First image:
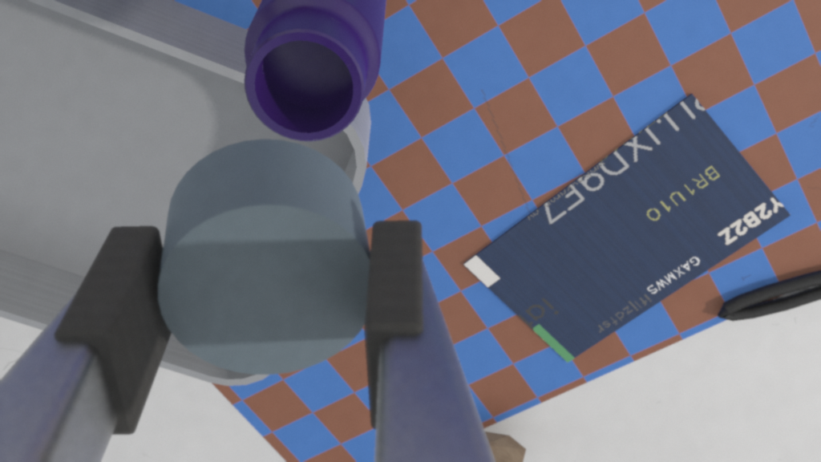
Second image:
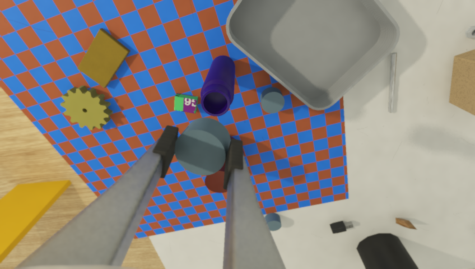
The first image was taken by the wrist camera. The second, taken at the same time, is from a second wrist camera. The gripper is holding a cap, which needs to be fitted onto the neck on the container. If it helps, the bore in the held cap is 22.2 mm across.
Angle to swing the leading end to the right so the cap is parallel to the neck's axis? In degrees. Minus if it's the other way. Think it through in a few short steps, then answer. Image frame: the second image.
Leading end at [207, 139]
10 mm back along its center line: [202, 148]
If it were straight, that would be at [205, 149]
The difference has a component of 3.0 px to the left
At about 2.01 px/mm, that's 3.0 / 2.01 = 1.5 mm
Its rear end leans asin(1.5 / 10) = 9° that way, so its leading end points to the right
So: -9
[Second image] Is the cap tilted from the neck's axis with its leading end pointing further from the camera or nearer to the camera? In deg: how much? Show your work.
Leading end at [207, 139]
10 mm back along its center line: [202, 148]
If it were straight, that would be at [205, 149]
The difference has a component of 1.0 px nearer to the camera
At about 1.61 px/mm, that's 1.0 / 1.61 = 0.6 mm
Its rear end leans asin(0.6 / 10) = 3° that way, so its leading end points further from the camera
So: 3° further
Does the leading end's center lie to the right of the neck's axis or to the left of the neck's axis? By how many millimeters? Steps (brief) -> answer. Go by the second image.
Leading end at [207, 139], neck at [215, 103]
Gap along the axis ≈ 46.7 mm
Pushed straight on, it lands at [215, 103]
Its miss has a component of 0.0 px to the left
Scale that way ≈ 1.41 px/mm
Offset = 0.0 / 1.41 = 0.0 mm
So: 0.0 mm
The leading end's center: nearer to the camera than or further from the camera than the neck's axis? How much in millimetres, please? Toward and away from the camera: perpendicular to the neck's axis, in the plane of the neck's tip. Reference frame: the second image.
0.2 mm further
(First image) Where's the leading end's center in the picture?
[266, 222]
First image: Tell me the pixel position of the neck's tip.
[304, 88]
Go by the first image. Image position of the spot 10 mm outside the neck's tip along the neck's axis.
[297, 111]
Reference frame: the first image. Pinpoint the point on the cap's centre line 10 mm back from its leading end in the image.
[268, 268]
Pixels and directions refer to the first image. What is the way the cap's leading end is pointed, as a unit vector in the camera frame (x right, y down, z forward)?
[-0.14, -0.56, 0.81]
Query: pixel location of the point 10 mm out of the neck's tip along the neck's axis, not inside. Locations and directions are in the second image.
[214, 109]
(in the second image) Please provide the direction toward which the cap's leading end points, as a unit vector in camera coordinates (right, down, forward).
[0.13, -0.44, 0.89]
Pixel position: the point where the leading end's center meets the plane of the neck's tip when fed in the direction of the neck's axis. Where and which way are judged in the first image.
[304, 87]
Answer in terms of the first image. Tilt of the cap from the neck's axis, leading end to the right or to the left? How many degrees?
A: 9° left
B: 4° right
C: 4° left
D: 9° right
A
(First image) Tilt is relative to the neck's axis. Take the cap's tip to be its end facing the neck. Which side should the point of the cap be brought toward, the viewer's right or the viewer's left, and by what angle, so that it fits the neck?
The viewer's right, 9°
